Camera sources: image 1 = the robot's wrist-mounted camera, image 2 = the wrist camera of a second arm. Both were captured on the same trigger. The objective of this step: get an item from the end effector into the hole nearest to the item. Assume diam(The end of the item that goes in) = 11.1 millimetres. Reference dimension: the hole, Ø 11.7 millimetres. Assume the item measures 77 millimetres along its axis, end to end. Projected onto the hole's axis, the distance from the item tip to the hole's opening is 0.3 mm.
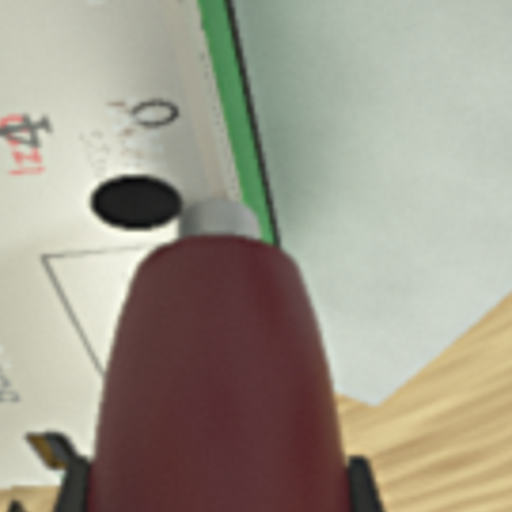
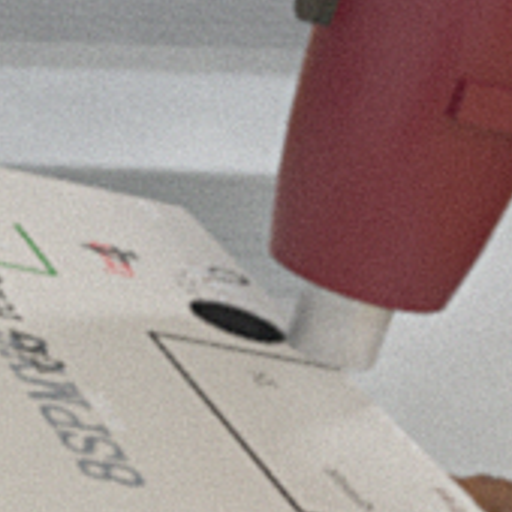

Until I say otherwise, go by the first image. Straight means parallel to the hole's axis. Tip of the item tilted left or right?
Right

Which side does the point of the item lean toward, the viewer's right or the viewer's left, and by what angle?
The viewer's right, 2°

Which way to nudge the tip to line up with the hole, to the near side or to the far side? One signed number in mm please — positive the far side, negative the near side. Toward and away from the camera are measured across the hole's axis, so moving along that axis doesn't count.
-4.0

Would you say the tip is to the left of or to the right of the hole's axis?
Right

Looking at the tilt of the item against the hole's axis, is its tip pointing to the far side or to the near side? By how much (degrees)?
0°

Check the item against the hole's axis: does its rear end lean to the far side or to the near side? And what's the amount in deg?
0°
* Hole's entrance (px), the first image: (135, 203)
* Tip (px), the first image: (217, 222)
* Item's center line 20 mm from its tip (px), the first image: (217, 349)
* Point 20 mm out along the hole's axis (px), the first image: (134, 332)
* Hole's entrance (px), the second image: (237, 321)
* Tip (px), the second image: (329, 352)
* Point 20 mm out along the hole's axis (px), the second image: (297, 165)
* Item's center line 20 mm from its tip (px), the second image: (386, 195)
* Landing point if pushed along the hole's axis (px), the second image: (328, 355)
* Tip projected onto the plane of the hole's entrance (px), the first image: (217, 220)
